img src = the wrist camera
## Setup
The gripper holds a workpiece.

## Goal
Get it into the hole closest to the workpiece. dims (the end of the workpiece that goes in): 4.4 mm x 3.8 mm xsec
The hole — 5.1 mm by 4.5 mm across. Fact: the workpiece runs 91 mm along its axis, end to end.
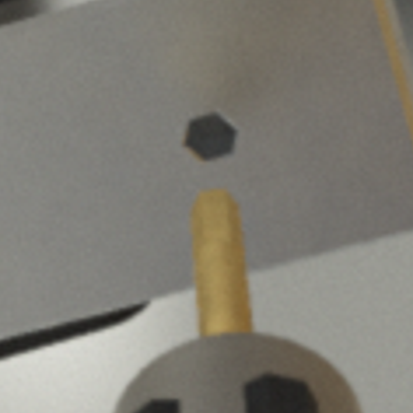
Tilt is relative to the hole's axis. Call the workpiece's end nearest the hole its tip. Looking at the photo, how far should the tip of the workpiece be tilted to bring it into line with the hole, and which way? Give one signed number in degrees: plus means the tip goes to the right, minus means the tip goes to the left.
3°

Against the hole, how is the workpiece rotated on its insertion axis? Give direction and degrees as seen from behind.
Clockwise 11°

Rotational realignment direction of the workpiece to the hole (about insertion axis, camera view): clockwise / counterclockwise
counterclockwise

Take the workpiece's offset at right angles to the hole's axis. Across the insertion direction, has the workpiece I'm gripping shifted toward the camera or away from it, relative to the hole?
It has shifted away from the camera.

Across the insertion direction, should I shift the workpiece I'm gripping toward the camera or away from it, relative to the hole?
I should shift it toward the camera.
